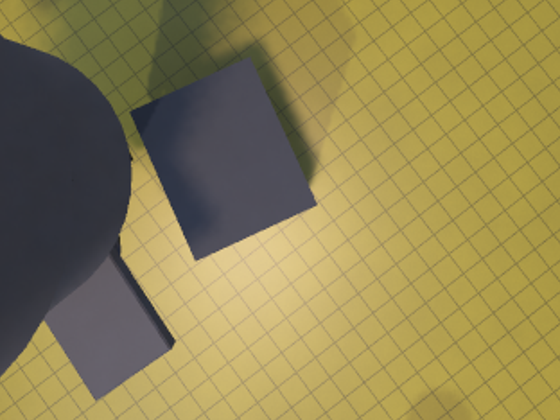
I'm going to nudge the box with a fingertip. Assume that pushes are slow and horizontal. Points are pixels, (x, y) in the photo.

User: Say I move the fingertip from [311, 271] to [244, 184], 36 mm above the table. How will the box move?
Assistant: It slides along with almost no turn.
